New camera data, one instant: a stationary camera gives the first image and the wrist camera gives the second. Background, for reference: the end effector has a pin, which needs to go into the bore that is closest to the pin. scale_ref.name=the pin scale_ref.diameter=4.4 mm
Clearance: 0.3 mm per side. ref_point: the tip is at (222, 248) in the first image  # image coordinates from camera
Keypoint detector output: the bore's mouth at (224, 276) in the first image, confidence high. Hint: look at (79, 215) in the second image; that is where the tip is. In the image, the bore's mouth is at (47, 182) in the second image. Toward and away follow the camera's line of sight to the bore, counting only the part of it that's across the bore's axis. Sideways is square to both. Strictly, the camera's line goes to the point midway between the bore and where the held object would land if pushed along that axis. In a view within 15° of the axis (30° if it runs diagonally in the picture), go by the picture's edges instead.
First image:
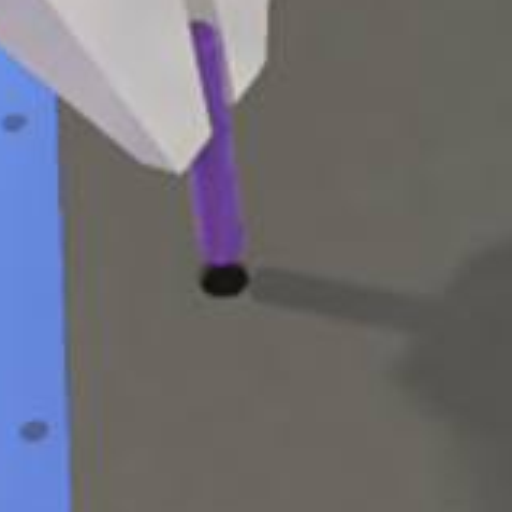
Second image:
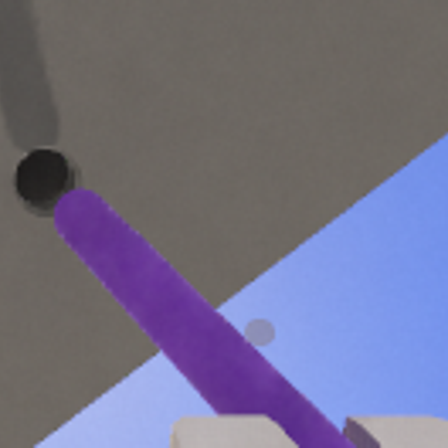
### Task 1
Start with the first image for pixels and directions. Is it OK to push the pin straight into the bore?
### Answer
Yes. It's lined up and straight, so slide it straight in.
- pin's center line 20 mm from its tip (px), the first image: (205, 129)
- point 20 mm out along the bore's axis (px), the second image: (213, 356)
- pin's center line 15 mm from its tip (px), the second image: (211, 354)
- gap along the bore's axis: 4.9 mm
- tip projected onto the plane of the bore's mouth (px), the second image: (46, 180)
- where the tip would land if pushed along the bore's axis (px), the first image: (226, 275)
